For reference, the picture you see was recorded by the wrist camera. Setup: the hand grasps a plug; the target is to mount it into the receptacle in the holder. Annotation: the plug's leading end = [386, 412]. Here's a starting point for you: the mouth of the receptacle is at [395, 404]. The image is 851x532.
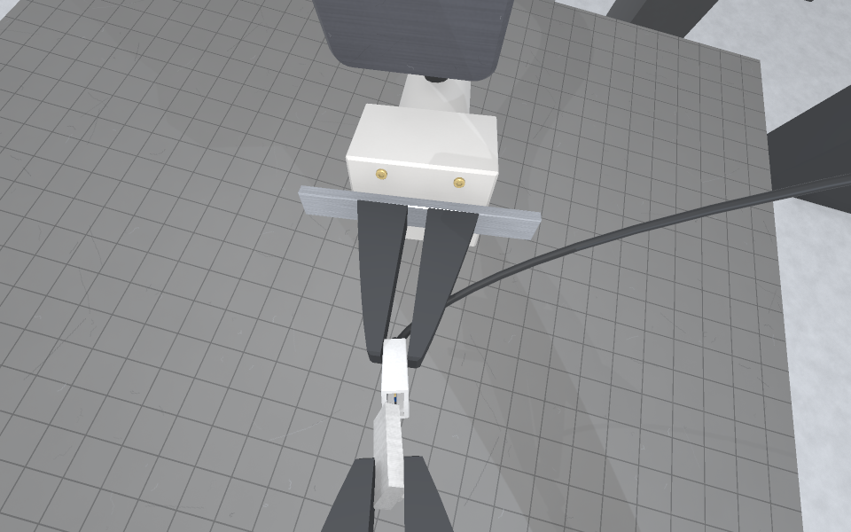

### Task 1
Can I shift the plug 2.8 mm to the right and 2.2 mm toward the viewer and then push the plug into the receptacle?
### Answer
No. Tilt the plug's back end 3 degrees to the left and 5 degrees toward the viewer, pivoting on its leading end. Twist it 25 degrees anticlockwise, as seen from its back end. Then make that move, and push it straight in.
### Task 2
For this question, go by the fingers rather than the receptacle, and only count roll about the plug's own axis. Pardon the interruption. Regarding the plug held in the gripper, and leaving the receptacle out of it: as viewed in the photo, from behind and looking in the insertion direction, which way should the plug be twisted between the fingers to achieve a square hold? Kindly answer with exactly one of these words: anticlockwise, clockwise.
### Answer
anticlockwise
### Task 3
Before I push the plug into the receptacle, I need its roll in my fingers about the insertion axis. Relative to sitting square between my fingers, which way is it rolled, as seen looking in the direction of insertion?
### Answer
Clockwise
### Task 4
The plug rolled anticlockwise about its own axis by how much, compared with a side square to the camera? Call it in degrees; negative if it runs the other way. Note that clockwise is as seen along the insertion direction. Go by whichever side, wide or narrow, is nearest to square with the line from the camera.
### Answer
-24
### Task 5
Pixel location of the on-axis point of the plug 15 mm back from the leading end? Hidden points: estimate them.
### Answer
[388, 464]
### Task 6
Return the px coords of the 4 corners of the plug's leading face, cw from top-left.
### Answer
[385, 401], [399, 404], [387, 422], [373, 419]
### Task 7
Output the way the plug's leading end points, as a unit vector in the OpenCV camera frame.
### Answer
[-0.12, -0.49, 0.86]
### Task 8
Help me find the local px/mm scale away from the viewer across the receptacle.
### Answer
2.4
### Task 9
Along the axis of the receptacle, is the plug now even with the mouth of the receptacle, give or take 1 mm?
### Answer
yes
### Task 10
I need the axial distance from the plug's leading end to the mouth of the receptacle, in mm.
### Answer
0.6
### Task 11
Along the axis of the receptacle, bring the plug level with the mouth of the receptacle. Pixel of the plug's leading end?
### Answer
[386, 410]
